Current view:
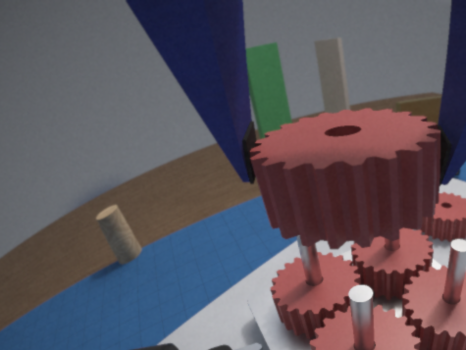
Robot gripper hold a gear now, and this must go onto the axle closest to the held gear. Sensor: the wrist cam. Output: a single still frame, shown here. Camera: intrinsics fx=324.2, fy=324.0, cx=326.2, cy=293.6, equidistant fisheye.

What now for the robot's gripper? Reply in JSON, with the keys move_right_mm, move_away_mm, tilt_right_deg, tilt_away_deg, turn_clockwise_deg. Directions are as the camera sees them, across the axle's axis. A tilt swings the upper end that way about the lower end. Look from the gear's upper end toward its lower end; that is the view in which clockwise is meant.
{"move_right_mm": 0.0, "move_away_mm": 0.4, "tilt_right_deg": 1, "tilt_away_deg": 0, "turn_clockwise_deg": 0}

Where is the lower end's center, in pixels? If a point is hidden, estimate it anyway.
(351, 197)

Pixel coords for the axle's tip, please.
(360, 293)

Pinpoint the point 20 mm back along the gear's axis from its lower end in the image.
(344, 140)

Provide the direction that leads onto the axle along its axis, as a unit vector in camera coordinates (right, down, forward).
[0.13, 0.70, 0.70]

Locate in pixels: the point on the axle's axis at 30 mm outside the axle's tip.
(355, 234)

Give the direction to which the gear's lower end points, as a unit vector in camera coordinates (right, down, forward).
[0.15, 0.70, 0.70]

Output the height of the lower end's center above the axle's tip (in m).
0.045 m

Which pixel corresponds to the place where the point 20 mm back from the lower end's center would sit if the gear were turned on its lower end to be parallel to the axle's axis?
(345, 140)

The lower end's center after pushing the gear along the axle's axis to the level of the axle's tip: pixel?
(360, 294)

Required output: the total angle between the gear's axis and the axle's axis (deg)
1°
